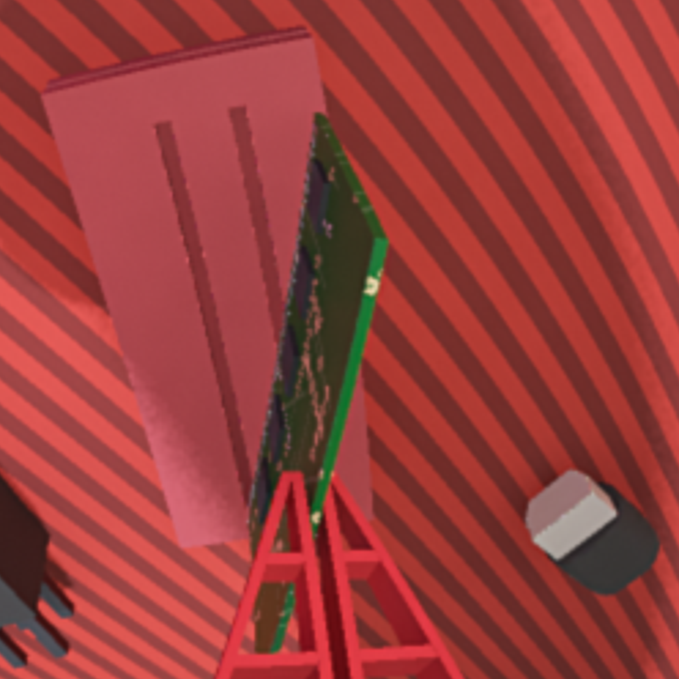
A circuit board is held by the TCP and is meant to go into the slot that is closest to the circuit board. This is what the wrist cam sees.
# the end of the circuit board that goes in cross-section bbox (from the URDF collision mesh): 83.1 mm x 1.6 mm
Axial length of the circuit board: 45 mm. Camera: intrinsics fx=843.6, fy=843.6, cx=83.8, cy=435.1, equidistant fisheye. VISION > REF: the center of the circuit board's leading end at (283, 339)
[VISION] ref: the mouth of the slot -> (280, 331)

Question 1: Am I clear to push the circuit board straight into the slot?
No. Twist the circuit board 17 degrees counterclockwise, as seen from its tail end. Then guide it straight in.
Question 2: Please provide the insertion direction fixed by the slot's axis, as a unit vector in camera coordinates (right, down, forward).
[0.09, -0.63, 0.77]
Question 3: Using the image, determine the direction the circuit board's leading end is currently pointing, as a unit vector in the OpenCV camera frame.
[0.09, -0.63, 0.77]
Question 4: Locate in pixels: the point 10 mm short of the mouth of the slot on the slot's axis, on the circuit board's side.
(286, 362)
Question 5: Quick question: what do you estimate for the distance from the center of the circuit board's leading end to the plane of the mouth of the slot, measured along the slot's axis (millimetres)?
3.0 mm
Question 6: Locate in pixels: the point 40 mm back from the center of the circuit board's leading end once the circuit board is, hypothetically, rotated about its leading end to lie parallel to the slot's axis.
(309, 496)
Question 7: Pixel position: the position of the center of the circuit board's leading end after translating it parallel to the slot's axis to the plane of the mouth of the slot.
(281, 330)
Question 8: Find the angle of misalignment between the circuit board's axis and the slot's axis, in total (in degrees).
0 degrees
